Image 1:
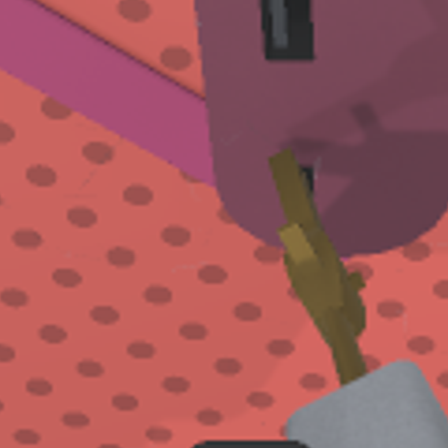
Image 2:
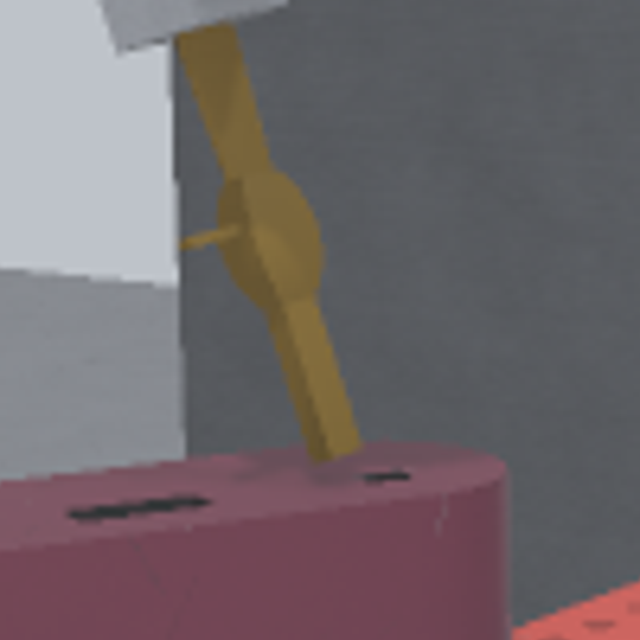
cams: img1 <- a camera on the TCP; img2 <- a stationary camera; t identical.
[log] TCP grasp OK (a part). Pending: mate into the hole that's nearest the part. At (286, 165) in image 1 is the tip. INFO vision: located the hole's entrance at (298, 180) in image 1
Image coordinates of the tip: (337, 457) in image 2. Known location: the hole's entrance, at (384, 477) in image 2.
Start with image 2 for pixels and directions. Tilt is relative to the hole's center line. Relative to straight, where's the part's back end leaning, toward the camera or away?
It's leaning away from the camera.
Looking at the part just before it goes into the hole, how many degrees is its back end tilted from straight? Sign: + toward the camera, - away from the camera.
-10°
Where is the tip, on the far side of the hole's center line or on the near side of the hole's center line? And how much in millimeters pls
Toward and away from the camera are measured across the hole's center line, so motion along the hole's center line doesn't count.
near side, 2.9 mm
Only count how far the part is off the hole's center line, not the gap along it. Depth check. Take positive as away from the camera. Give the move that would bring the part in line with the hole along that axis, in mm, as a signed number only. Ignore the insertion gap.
+2.9
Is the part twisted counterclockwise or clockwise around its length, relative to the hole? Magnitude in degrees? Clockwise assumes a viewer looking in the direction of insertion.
Hard to tell from this view: probably between 3° clockwise and 29° counterclockwise. I'd look again from closer, or from another side.
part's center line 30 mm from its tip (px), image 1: (348, 358)
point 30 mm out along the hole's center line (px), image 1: (277, 417)
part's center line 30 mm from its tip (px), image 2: (235, 131)
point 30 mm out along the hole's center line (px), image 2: (375, 143)
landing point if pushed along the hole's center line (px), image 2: (338, 485)
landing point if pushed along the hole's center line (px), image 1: (287, 148)
